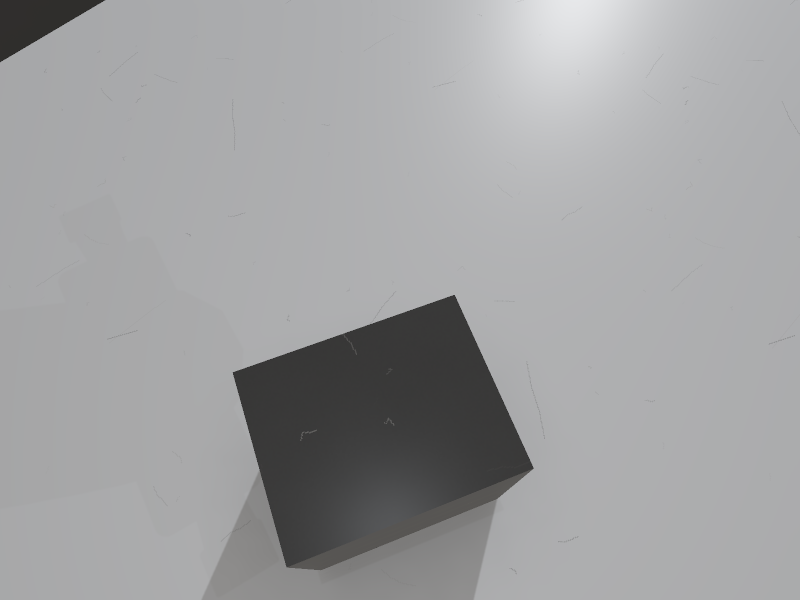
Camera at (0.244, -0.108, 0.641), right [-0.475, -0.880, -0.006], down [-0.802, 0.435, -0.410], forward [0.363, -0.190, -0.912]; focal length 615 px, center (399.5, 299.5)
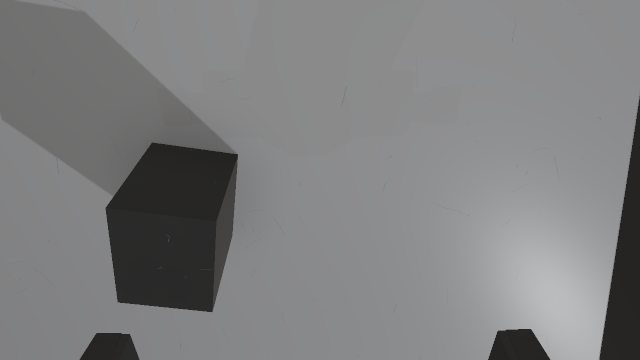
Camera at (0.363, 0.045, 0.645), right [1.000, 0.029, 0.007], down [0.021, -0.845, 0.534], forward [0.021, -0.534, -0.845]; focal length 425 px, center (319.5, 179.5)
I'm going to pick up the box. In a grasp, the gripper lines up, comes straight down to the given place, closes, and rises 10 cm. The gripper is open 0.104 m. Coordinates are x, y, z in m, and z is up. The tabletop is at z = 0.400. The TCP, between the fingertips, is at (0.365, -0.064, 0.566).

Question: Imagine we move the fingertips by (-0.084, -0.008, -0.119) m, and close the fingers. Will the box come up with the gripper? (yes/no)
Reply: no

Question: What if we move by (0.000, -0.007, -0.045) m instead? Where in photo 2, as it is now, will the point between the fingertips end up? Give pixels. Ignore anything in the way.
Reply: (315, 260)

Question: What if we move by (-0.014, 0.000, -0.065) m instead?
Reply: (280, 215)
